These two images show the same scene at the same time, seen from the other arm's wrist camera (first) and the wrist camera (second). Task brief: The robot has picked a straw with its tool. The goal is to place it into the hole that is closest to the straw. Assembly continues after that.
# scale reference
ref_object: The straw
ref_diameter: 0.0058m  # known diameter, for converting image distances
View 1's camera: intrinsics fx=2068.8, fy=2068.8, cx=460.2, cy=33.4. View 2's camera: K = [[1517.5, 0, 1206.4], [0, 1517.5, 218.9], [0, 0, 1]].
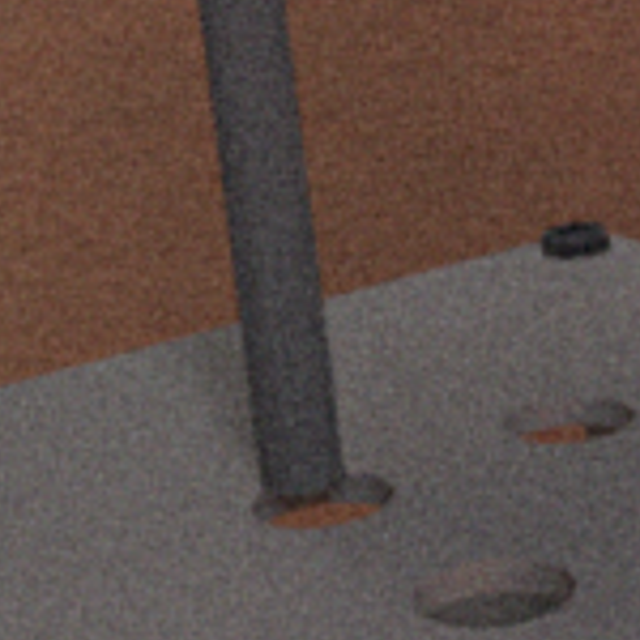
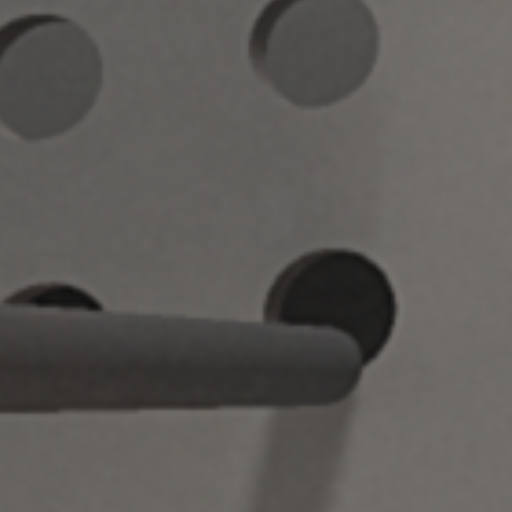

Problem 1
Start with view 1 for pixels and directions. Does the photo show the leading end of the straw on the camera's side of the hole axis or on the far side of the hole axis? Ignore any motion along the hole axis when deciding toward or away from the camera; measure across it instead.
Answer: Far side
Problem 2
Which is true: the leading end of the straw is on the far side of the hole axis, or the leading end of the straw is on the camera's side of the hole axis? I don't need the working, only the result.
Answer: Far side
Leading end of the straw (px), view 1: (303, 479)
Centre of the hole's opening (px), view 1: (323, 499)
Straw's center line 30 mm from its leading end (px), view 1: (248, 53)
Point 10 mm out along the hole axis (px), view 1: (307, 357)
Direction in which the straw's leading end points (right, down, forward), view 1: [0.11, 0.98, 0.14]
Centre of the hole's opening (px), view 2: (329, 313)
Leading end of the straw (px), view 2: (322, 366)
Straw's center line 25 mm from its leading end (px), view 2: (86, 360)
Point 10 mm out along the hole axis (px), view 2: (249, 303)
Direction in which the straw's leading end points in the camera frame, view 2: [-0.04, 0.11, 0.99]
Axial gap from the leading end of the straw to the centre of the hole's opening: 0.2 mm
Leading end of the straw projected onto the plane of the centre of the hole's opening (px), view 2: (323, 366)
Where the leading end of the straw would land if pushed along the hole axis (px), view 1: (303, 482)
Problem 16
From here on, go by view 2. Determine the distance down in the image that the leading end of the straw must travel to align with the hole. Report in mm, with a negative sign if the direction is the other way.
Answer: -4.0
